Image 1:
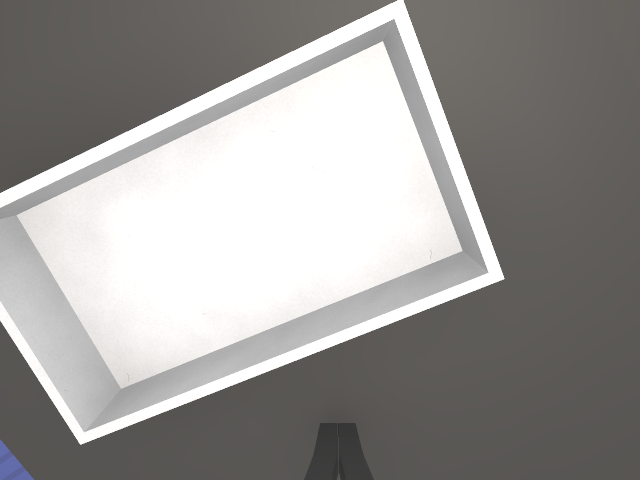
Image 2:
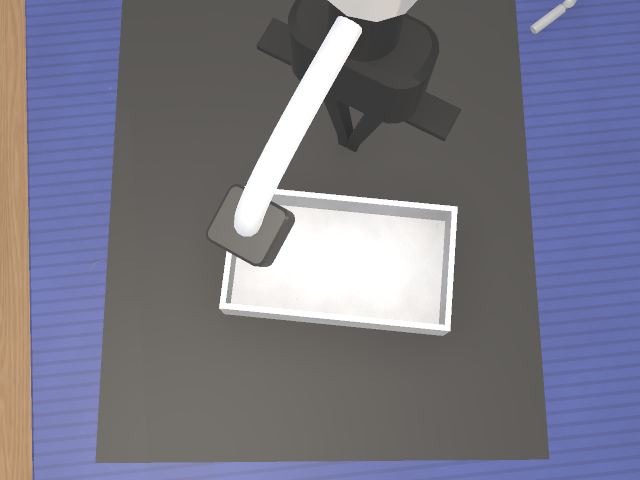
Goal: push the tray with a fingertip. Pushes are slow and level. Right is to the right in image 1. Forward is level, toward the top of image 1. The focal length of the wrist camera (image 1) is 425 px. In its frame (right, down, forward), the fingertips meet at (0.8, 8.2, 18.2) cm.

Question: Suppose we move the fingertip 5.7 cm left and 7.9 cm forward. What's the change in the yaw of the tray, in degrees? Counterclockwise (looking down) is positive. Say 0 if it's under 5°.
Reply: -27

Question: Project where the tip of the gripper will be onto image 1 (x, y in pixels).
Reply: (192, 253)

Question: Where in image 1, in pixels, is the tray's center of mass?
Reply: (234, 236)

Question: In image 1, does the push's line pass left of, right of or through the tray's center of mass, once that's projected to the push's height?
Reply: Left of it
